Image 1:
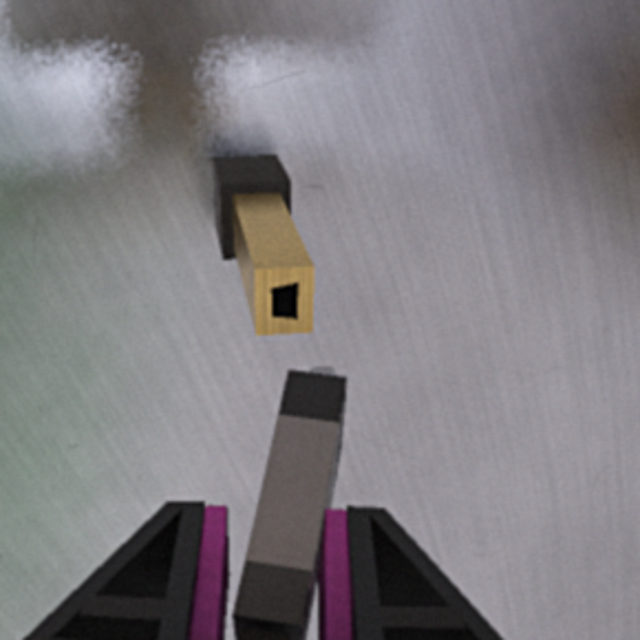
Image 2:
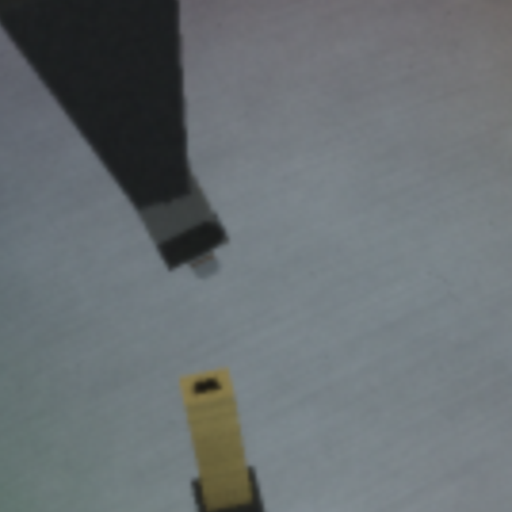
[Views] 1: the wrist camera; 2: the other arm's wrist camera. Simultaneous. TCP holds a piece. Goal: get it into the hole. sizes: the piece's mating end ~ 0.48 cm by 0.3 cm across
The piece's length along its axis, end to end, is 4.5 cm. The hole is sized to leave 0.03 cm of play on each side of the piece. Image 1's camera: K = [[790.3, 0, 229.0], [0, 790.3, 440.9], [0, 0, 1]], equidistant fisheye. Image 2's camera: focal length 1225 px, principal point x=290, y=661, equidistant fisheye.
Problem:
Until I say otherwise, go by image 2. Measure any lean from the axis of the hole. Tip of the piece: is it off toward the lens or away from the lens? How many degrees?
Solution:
Toward the lens, 18°

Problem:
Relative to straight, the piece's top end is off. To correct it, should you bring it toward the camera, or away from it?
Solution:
toward

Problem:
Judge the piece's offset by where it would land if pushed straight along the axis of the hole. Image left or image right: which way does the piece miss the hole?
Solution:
Image right

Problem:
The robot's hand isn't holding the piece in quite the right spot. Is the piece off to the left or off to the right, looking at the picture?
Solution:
It's off to the right.

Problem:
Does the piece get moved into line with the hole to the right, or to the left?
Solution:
left

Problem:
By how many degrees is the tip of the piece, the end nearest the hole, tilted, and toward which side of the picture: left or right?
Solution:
18° to the right

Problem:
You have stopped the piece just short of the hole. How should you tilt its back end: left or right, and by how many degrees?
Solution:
Right, 18°

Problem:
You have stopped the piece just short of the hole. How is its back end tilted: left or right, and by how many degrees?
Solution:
Left, 18°
